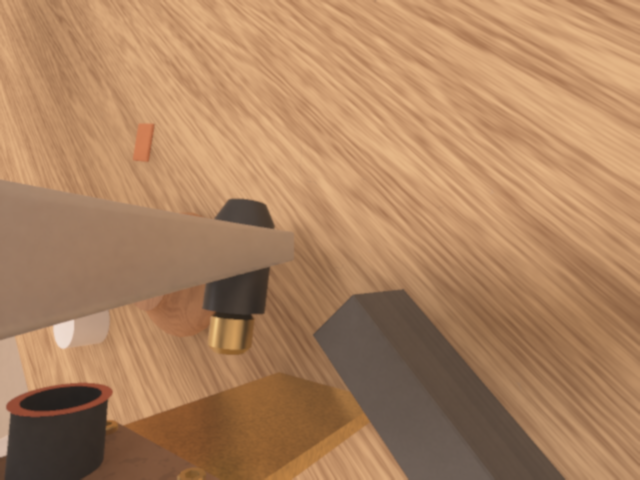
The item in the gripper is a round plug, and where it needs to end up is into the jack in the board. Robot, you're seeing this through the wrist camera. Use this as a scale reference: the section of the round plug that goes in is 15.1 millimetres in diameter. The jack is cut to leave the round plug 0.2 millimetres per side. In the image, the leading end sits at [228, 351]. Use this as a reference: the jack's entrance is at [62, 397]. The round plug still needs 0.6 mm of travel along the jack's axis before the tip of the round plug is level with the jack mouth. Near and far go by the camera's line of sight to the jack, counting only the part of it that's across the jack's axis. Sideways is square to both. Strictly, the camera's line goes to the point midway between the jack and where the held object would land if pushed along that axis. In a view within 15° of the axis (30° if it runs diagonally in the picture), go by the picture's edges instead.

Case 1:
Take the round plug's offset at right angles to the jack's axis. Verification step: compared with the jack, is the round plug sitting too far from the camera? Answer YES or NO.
YES
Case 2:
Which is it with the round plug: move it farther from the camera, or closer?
Move it closer to the camera, 31.7 mm.
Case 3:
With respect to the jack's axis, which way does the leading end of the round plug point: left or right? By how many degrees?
Left, 4 deg
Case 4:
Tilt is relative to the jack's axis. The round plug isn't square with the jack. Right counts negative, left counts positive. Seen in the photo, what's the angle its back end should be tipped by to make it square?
4°
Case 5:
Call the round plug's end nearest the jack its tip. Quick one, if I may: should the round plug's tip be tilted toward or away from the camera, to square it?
Away
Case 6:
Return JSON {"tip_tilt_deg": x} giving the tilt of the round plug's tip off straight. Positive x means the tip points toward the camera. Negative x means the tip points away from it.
{"tip_tilt_deg": 2}
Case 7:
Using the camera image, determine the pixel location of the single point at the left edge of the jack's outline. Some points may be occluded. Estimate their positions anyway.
[21, 400]
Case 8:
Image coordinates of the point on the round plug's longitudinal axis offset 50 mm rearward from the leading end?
[246, 209]
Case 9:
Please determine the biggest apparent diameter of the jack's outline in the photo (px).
84 px
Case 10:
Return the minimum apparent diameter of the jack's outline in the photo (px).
23 px
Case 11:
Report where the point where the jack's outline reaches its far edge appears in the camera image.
[71, 386]
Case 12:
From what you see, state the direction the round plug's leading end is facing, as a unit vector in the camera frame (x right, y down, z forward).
[-0.10, 0.99, -0.12]
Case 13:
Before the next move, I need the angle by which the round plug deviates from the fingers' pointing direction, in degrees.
99 deg
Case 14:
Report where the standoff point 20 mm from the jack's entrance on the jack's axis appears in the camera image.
[70, 308]
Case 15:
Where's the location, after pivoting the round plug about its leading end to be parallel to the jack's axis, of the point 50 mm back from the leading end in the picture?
[237, 207]
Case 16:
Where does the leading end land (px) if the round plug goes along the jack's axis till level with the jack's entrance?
[228, 353]
